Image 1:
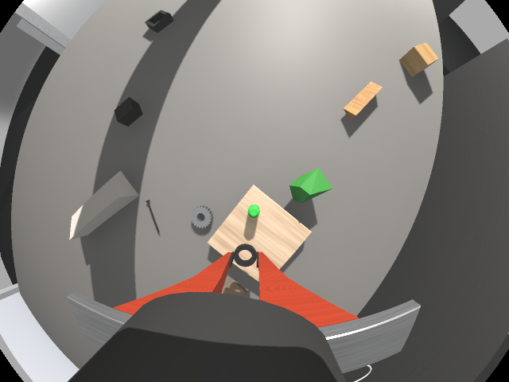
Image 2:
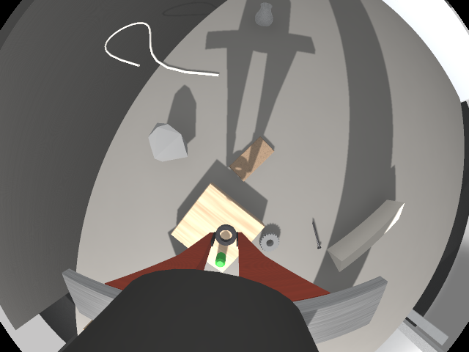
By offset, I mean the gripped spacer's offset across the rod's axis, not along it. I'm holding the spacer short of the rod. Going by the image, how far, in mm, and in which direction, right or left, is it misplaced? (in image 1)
6.7 mm, left

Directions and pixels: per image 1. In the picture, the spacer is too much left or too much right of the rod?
Too much left

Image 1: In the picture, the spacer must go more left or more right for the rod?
More right

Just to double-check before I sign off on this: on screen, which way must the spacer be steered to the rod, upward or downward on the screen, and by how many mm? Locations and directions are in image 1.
Upward, 34.4 mm

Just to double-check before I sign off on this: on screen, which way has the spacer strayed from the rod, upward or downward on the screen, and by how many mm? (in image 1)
Downward, 34.4 mm

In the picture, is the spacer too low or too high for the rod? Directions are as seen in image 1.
It's too low in the picture.
